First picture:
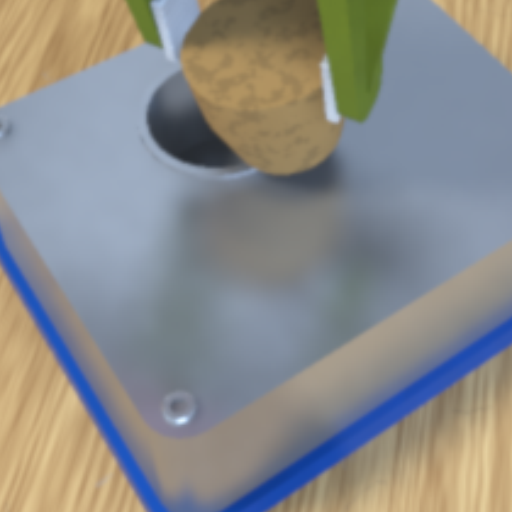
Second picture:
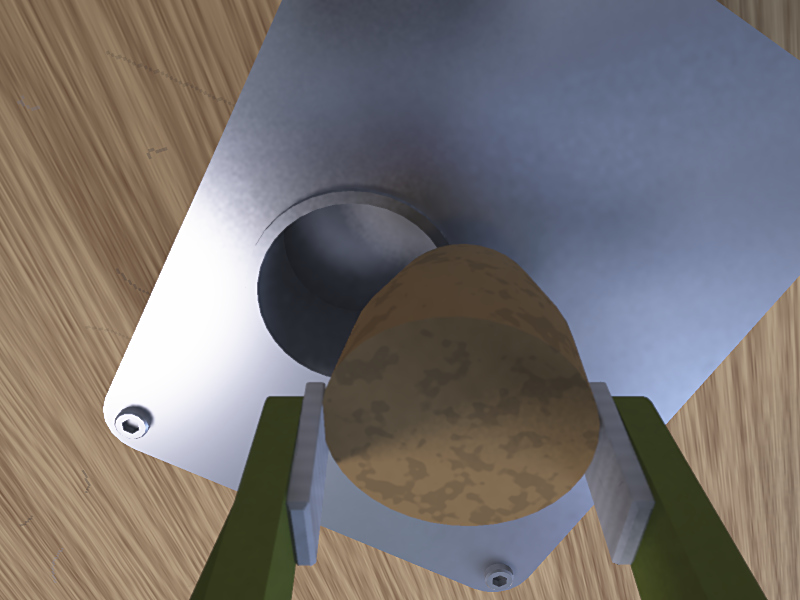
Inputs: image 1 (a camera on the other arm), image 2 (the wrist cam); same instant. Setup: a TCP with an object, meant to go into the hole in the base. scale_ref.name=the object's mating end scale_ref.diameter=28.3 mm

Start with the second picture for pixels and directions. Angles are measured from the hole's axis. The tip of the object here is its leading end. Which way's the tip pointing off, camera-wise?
Toward the camera.
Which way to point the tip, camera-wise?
Away from the camera.
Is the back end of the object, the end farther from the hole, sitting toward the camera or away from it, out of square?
Away from it
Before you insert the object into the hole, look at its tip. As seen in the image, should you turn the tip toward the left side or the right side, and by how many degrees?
The left side, 7 degrees
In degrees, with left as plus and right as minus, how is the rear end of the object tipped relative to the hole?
+7°
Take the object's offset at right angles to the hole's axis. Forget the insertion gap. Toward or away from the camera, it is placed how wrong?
Too far away from the camera
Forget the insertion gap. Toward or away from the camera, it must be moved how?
Toward the camera
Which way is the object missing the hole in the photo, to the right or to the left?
It's missing it to the right.
